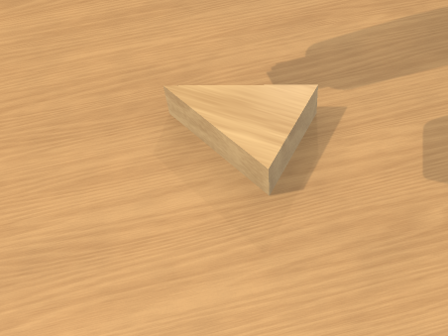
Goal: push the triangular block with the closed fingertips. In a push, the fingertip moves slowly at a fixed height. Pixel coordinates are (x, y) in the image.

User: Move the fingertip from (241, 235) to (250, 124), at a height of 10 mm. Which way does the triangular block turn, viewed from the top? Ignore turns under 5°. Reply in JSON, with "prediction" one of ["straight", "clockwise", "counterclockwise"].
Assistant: {"prediction": "counterclockwise"}
